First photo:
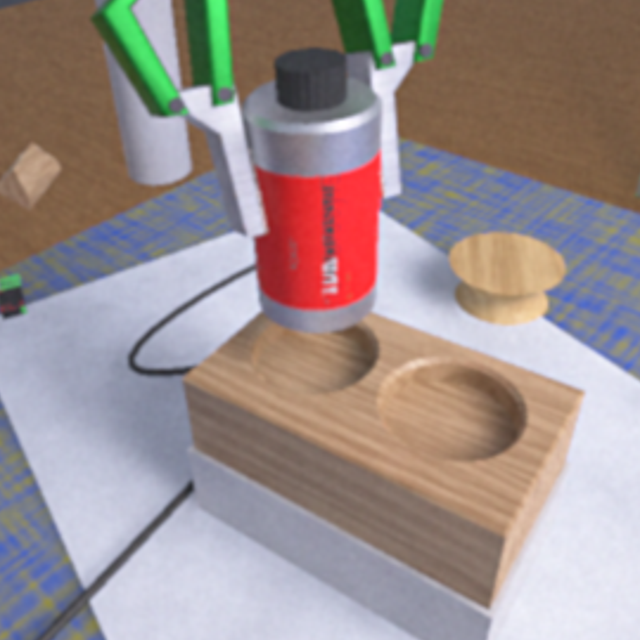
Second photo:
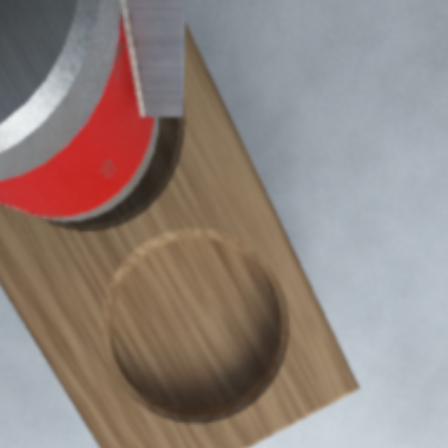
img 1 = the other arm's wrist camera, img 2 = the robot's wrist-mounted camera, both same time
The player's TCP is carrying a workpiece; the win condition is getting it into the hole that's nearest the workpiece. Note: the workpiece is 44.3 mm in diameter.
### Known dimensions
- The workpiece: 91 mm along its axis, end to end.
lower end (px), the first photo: (317, 299)
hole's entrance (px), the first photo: (313, 347)
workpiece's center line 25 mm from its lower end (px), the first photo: (315, 243)
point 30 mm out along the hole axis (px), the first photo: (311, 287)
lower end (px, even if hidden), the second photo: (60, 114)
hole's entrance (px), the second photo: (82, 119)
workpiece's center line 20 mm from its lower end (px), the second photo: (37, 89)
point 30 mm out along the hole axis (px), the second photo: (56, 87)
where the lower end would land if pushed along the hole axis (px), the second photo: (83, 139)
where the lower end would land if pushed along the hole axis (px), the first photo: (318, 354)

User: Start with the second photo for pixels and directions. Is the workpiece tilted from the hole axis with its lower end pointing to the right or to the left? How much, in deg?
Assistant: 0°

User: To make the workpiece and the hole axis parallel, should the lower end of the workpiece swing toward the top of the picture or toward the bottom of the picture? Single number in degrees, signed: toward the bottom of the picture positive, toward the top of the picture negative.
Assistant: 0

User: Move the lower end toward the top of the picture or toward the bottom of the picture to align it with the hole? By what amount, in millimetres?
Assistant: 4.6 mm up
